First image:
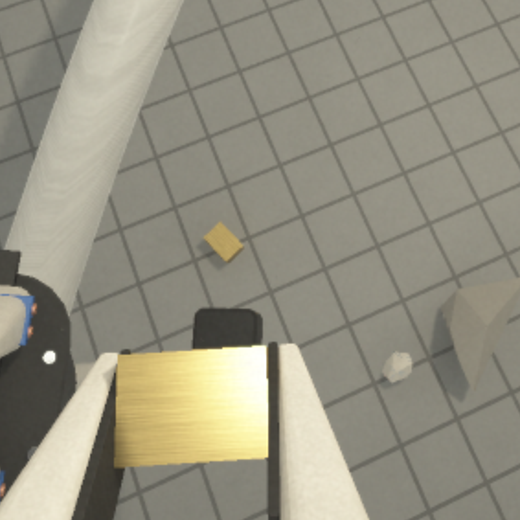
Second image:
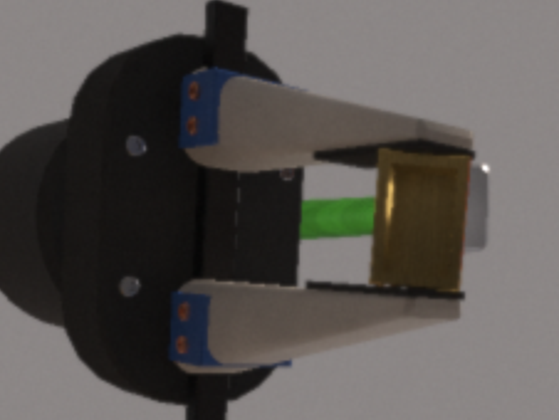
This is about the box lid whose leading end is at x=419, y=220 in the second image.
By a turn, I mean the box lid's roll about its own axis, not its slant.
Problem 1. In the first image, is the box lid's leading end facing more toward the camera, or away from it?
Away
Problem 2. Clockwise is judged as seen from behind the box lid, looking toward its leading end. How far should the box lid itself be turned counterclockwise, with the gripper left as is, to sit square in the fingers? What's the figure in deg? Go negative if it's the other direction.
-1
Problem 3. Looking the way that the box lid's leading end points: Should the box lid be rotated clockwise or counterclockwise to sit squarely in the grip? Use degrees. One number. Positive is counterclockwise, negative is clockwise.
-1
